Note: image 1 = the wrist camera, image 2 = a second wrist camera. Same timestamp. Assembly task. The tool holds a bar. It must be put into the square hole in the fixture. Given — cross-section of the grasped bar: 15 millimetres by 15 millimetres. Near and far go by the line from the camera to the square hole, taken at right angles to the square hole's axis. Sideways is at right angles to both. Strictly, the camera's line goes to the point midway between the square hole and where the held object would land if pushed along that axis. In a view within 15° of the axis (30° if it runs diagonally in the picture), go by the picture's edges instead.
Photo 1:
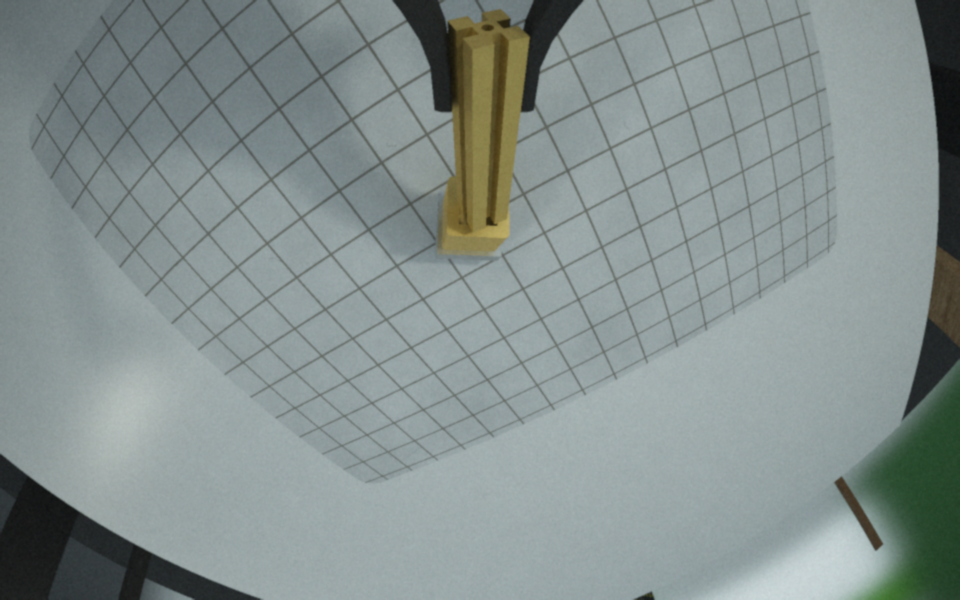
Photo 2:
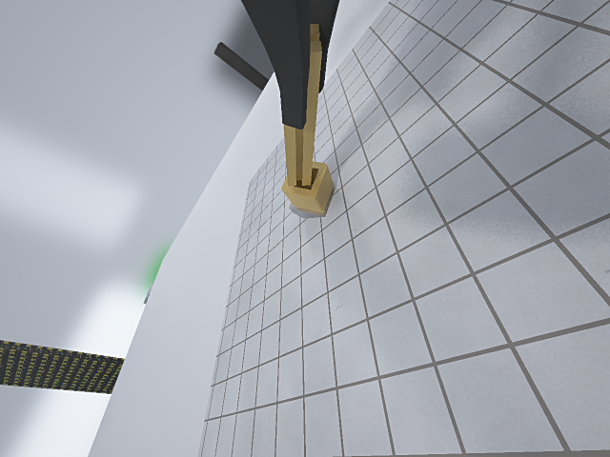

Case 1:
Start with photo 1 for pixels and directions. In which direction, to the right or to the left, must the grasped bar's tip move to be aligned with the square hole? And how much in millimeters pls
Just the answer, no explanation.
2.2 mm left
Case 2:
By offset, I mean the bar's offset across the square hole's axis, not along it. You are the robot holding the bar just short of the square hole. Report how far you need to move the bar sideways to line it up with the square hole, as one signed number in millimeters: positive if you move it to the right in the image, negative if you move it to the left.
-2.2 mm
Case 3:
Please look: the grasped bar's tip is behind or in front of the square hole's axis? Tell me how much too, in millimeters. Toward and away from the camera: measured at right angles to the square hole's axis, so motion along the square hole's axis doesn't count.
2.2 mm in front
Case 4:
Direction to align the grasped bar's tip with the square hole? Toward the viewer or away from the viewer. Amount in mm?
2.2 mm away
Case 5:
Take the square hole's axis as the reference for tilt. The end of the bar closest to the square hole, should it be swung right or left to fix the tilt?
It should be swung left.
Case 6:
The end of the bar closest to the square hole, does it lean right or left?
It leans right.
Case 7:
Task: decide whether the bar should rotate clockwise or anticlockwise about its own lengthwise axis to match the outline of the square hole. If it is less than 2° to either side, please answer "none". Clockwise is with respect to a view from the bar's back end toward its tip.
Clockwise
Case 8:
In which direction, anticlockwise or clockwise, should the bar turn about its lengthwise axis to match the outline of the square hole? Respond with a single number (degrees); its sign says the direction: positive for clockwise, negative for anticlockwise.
25
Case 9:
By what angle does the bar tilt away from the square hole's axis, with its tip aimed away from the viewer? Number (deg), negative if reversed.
-10
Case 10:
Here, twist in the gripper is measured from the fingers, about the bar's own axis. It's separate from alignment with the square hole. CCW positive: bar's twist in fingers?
+25°
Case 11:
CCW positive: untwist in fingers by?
-25°
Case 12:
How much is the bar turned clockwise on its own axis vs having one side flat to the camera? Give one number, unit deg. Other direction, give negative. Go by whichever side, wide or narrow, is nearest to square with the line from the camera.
-27
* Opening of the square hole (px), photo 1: [478, 206]
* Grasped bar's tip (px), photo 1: [482, 211]
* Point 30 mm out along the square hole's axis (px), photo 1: [492, 179]
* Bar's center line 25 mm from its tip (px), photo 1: [483, 173]
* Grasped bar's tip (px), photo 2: [298, 175]
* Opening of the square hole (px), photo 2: [304, 177]
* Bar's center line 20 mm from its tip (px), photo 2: [298, 156]
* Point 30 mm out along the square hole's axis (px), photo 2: [289, 150]
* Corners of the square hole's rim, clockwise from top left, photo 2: [297, 165], [318, 168], [310, 190], [289, 185]
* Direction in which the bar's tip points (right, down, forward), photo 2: [-0.01, 0.36, 0.93]
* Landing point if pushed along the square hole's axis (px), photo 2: [299, 177]
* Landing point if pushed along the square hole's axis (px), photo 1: [481, 213]
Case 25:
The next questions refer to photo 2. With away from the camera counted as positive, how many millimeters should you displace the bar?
-1.4 mm
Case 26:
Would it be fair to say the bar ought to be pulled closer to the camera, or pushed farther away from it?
pulled
